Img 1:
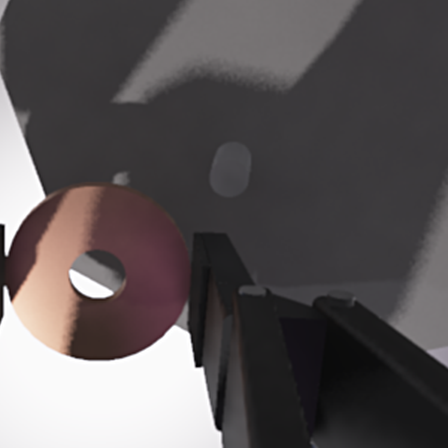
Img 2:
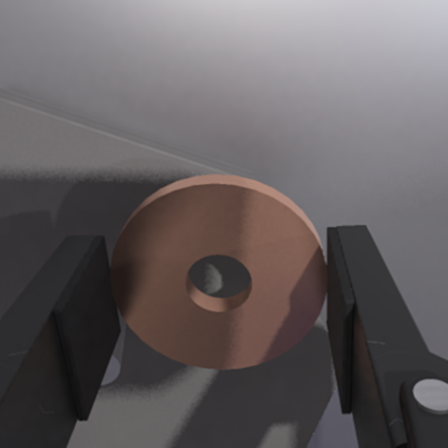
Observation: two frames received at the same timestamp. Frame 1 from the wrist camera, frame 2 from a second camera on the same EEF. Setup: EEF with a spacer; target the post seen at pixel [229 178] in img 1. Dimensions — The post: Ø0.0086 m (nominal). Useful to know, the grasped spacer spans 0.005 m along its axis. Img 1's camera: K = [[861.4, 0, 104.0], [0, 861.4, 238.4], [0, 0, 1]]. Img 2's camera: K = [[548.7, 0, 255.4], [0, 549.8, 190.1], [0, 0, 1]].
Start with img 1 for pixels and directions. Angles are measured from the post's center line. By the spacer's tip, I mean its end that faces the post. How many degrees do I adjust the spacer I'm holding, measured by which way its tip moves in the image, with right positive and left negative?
8°
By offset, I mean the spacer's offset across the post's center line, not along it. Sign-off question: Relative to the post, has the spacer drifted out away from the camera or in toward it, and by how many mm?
Out away from the camera, 30 mm
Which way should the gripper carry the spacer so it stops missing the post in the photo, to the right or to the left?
It should carry it to the right.
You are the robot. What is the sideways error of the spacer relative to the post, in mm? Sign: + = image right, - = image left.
-20 mm
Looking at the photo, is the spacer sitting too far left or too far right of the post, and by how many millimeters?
Too far left, 20 mm
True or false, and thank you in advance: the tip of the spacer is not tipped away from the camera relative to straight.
False
